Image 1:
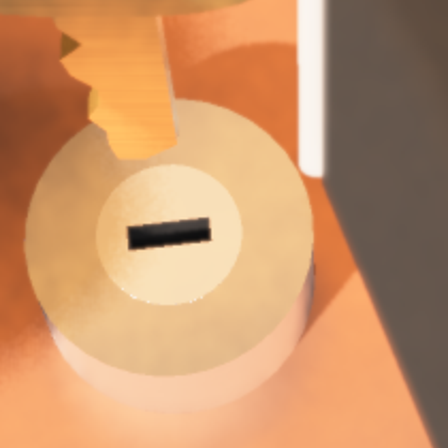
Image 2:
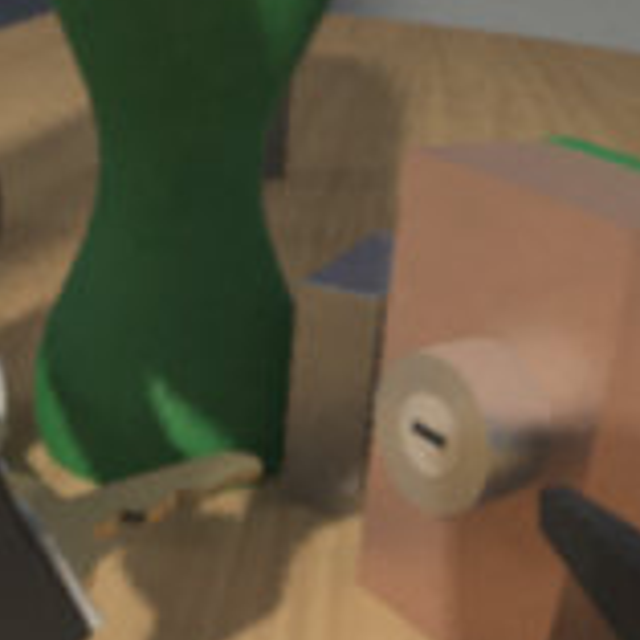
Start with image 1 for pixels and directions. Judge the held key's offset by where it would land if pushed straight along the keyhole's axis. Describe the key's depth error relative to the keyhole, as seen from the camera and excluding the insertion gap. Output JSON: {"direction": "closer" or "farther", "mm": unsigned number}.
{"direction": "closer", "mm": 4}

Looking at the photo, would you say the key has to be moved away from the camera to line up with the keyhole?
Yes

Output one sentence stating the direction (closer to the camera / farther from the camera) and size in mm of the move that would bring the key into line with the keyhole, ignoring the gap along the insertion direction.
Move it 4 mm farther from the camera.

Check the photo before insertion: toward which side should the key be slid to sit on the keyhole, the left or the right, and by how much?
The right, 1 mm

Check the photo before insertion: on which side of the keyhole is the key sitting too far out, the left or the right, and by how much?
The left, 1 mm

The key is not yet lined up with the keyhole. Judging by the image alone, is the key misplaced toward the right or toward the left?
Toward the left

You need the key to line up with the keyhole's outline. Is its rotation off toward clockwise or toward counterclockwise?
It's off toward clockwise.

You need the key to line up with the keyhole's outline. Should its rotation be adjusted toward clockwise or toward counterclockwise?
It should be adjusted toward counterclockwise.

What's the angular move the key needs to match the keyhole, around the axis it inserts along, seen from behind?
7 degrees counterclockwise
